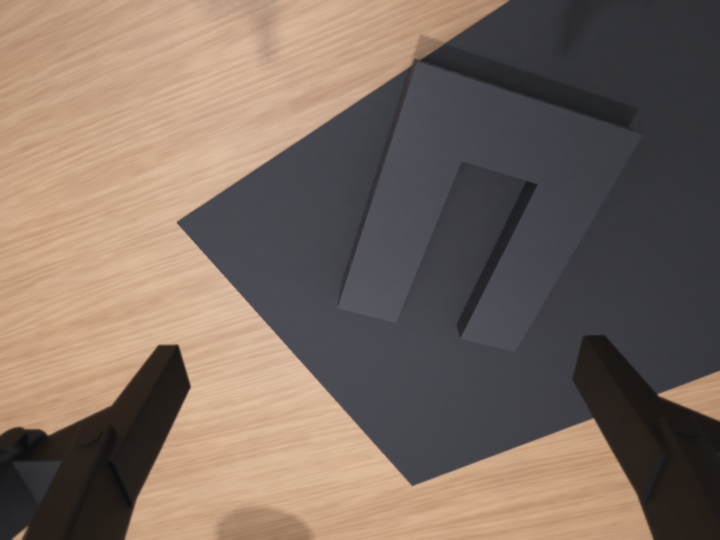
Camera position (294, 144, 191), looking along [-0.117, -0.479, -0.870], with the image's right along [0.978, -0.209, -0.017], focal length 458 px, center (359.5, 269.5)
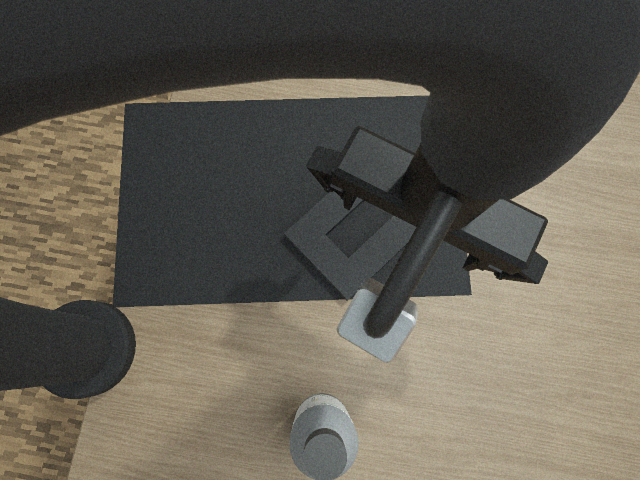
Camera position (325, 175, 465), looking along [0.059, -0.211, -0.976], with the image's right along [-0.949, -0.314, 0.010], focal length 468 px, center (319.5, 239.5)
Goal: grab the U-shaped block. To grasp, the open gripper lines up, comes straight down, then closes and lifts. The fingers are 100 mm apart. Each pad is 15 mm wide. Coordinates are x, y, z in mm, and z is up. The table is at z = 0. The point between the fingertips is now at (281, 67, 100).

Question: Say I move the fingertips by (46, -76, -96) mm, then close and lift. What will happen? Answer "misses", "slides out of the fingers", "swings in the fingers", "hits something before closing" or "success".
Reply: success
